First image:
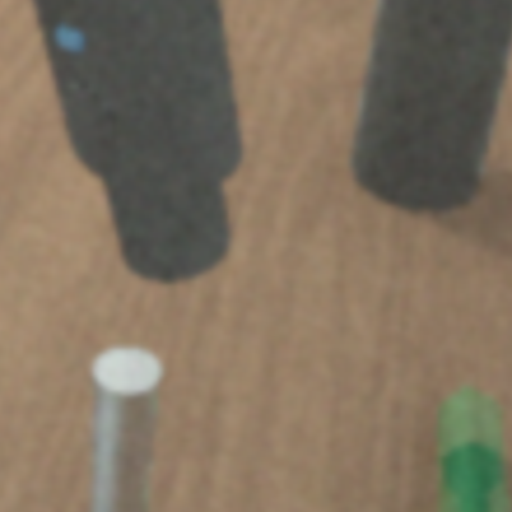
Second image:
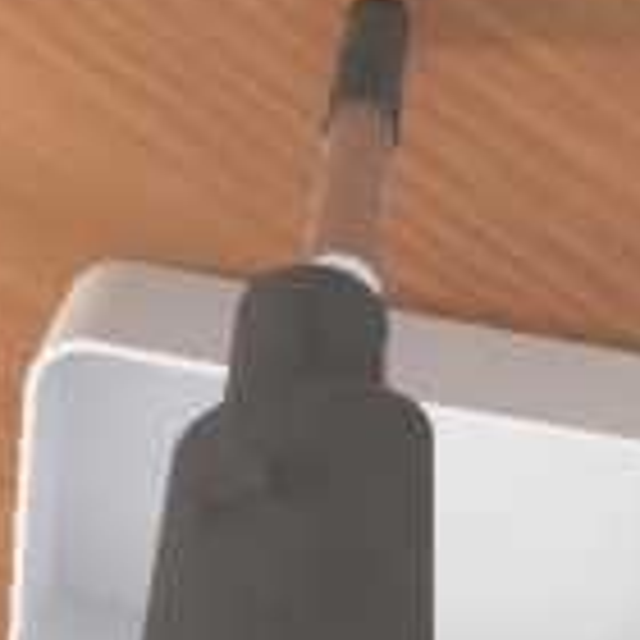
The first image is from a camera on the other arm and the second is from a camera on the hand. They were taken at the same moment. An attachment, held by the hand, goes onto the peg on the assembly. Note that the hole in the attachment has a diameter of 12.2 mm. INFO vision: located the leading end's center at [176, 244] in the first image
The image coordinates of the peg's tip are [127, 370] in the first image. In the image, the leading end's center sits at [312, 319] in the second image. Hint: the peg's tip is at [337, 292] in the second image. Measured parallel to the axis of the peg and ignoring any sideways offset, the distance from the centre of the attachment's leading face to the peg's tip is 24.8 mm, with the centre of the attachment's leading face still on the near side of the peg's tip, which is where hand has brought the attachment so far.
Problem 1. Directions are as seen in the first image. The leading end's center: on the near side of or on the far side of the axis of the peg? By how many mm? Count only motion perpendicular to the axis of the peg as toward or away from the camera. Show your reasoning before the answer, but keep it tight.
The first image: leading end at [176, 244], peg at [127, 370]
The second image: leading end at [312, 319], peg at [337, 292]
Let g be the gap along the axis, d the offset away from the first image's camera, and s the offset to the right in the first image
s ≈ 6.7 mm
In the first image it looks 21.8 mm out along the axis: 0.74 g + 0.67 d - 0.01 s = 21.8
In the second image it looks -2.6 mm across the axis (right is positive): -0.94 d + 0.34 s = -2.6
Solving: g = 24.9 mm, d = 5.2 mm
Final answer: Far side, 5.2 mm

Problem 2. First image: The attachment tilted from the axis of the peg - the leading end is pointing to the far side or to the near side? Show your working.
If it were straight, the attachment would be seen about 54° from end-on
It's seen about 47° from end-on
Its back end leans 54 - 47 = 7° to the near side, so its leading end points to the far side
Final answer: Far side

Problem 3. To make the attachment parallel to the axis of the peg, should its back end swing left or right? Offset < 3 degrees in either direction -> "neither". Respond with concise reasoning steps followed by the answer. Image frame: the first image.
Leading end at [176, 244]
30 mm back along its center line: [147, 105]
If it were straight, that would be at [190, 90]
The difference has a component of 42.5 px left
At about 6.46 px/mm, that's 42.5 / 6.46 = 6.6 mm
Its back end leans asin(6.6 / 30) = 13° that way, so its leading end points right
Final answer: Right

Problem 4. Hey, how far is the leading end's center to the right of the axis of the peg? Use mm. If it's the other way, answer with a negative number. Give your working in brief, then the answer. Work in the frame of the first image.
Leading end at [176, 244], peg at [127, 370]
Gap along the axis ≈ 24.8 mm
Pushed straight on, it lands at [166, 354]
Its miss has a component of 37.3 px right
Scale that way ≈ 5.57 px/mm
Offset = 37.3 / 5.57 = 6.7 mm
Final answer: 6.7
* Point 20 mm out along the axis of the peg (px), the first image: [133, 282]
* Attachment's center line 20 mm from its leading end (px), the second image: [301, 436]
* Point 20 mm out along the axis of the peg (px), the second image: [327, 359]
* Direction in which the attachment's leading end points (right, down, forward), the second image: [0.03, -0.65, 0.76]
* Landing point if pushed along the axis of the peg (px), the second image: [326, 238]

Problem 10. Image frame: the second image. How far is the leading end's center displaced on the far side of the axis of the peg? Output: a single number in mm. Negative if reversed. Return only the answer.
-8.0

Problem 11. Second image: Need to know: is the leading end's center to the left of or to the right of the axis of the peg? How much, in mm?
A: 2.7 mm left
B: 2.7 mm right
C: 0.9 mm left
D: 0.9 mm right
A

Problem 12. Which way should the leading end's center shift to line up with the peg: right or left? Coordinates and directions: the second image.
Right
